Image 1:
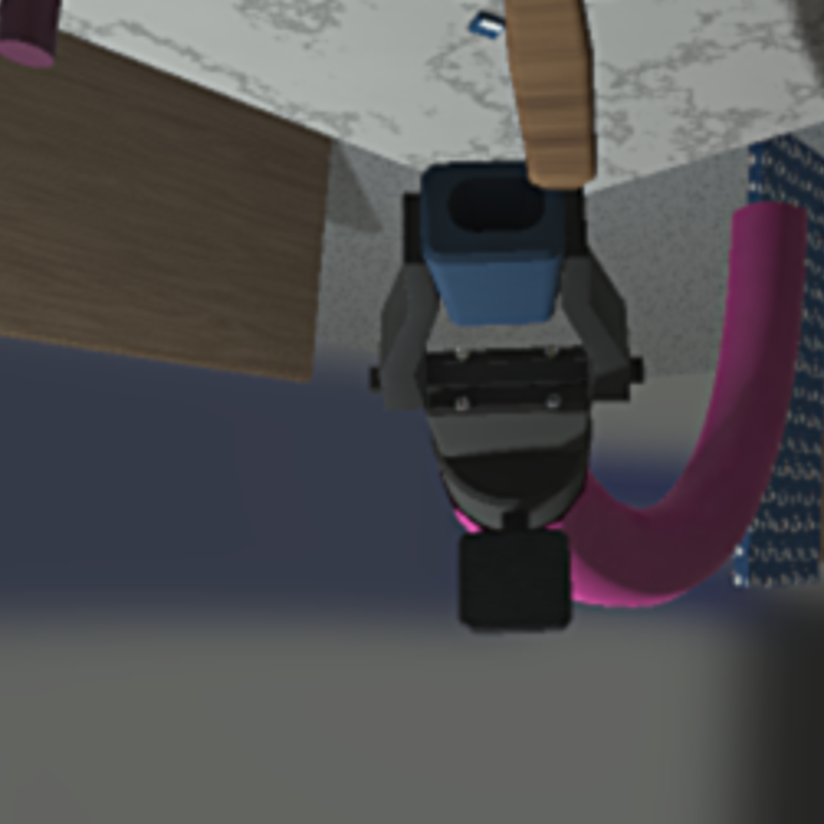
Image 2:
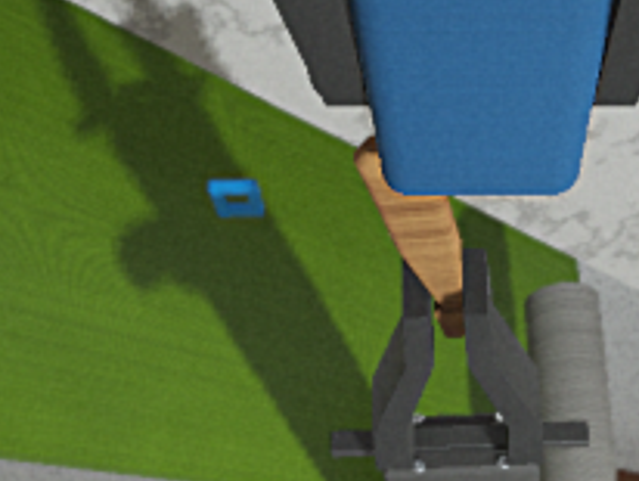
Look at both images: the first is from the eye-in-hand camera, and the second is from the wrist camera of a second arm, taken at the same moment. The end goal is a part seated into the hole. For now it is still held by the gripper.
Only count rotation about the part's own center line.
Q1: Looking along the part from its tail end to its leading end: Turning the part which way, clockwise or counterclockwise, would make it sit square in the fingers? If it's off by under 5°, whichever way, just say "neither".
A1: neither
